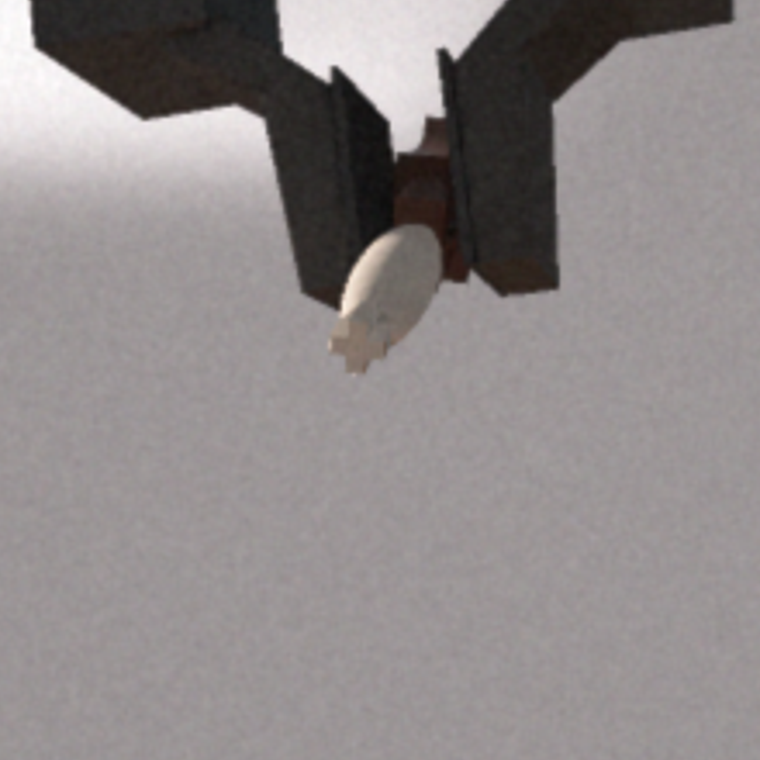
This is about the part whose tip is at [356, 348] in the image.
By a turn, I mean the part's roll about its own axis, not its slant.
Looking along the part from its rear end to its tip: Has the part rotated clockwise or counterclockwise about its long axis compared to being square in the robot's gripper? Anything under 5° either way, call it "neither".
counterclockwise
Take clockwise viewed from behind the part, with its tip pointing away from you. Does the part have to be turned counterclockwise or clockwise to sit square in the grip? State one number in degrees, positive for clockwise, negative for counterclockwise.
16
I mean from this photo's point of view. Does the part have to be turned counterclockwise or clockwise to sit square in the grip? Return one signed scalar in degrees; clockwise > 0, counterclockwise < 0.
-16
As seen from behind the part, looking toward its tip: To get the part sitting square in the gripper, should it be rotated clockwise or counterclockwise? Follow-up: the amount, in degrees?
clockwise, 16°
